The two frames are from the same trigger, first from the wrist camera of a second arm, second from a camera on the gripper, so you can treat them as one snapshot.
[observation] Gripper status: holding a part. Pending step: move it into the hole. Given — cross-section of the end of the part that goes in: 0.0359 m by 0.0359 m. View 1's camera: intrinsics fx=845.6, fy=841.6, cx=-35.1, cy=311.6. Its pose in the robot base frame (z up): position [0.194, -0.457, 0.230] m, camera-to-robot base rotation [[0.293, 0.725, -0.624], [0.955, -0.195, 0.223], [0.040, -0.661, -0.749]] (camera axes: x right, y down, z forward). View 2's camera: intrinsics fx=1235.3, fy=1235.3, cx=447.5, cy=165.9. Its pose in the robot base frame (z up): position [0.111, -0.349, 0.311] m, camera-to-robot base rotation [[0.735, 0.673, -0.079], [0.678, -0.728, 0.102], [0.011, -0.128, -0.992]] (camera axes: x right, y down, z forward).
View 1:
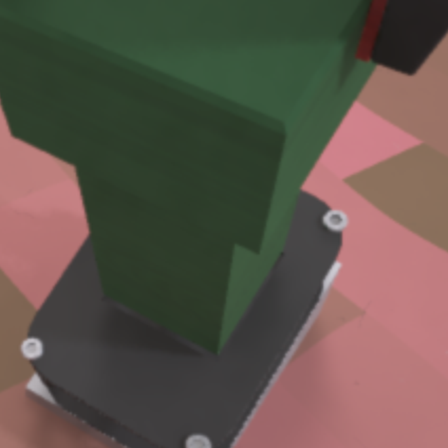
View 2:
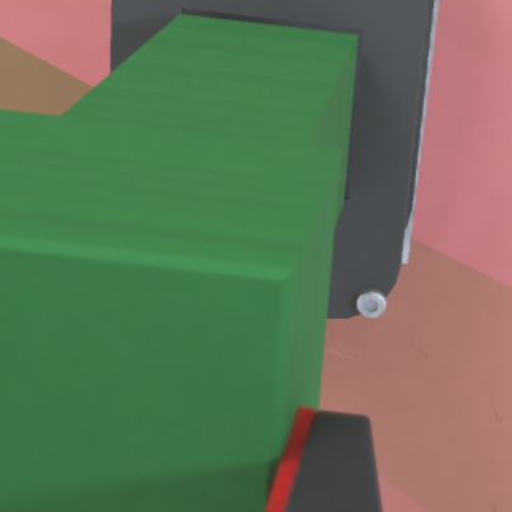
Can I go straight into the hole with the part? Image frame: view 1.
Yes. It's lined up and straight, so push it straight in.

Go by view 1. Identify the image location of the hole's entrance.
(191, 277)

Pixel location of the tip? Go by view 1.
(191, 272)

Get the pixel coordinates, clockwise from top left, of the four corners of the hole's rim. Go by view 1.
(167, 198), (284, 253), (217, 362), (101, 299)

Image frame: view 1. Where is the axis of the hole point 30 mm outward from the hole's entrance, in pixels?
(193, 233)

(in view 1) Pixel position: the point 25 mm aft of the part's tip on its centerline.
(193, 235)

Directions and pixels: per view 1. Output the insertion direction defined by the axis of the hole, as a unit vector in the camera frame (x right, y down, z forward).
[0.23, 0.33, 0.91]

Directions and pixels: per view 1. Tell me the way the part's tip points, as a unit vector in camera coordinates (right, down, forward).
[0.23, 0.33, 0.92]

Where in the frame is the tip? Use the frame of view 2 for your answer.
(263, 110)

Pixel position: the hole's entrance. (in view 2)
(267, 106)

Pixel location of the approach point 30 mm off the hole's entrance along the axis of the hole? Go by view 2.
(237, 151)

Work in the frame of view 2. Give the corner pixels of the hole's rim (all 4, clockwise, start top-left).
(181, 8), (363, 29), (348, 199), (175, 179)

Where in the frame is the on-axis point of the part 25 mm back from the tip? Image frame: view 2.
(239, 148)

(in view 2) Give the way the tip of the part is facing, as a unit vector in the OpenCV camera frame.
[0.04, -0.32, 0.95]

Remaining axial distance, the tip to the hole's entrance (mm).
3 mm

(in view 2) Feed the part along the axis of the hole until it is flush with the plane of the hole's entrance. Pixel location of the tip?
(266, 105)

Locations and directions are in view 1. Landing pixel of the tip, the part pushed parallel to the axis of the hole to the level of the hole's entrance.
(191, 276)
